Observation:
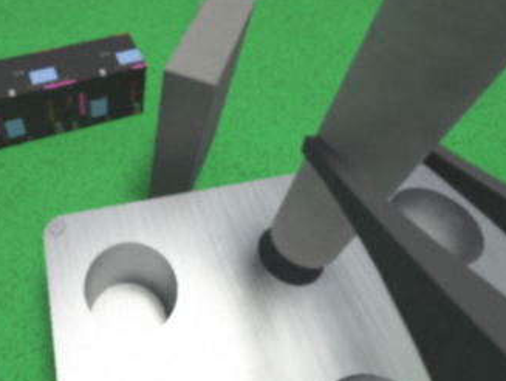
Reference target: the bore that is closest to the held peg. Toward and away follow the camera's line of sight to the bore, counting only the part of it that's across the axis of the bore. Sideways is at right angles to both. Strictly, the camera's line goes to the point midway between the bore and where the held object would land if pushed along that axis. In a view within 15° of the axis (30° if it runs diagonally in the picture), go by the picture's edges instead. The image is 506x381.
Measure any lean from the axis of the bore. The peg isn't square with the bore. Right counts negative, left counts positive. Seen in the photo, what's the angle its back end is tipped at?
3°
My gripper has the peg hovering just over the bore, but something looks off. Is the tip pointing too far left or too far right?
Too far right.
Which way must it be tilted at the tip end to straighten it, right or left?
left
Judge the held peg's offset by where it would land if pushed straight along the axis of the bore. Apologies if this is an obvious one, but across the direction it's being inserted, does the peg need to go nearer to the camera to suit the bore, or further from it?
nearer
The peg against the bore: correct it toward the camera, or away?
toward the camera
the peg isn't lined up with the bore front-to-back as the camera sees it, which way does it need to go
forward, toward the camera
